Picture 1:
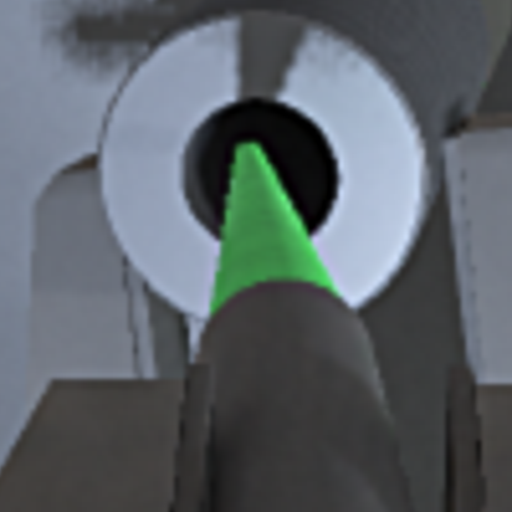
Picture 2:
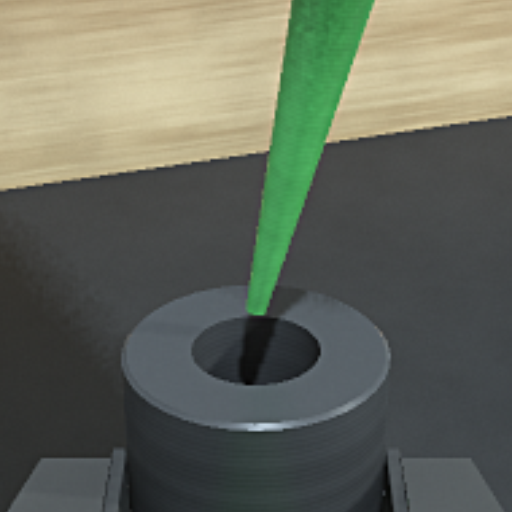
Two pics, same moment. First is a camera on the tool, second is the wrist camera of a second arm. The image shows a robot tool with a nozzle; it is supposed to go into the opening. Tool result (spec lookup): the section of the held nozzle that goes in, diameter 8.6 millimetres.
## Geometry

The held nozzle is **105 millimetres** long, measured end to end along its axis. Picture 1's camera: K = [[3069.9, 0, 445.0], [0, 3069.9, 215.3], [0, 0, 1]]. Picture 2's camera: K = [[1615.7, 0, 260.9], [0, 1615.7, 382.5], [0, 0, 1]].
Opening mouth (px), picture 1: [260, 176]
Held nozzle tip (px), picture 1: [248, 155]
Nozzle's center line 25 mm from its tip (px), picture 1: [265, 256]
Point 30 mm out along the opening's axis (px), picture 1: [175, 297]
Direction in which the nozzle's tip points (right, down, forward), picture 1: [-0.10, -0.26, 0.96]
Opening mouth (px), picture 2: [255, 349]
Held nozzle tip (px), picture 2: [255, 309]
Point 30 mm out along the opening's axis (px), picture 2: [255, 10]
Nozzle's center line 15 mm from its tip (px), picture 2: [293, 156]
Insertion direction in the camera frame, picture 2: [0.00, 0.83, 0.55]
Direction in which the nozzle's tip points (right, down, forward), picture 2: [-0.21, 0.80, 0.57]
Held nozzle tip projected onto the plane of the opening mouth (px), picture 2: [255, 336]
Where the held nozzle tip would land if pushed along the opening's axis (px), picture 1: [255, 146]
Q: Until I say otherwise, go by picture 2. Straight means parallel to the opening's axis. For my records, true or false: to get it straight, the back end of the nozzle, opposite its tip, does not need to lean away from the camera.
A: False
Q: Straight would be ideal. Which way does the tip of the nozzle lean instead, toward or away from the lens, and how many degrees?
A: Away from the lens, 2°
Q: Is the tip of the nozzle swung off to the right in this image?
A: No.
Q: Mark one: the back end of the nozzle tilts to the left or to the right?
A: right
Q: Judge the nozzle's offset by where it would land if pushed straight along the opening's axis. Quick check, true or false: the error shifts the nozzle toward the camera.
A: False
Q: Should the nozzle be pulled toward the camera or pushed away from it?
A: pulled
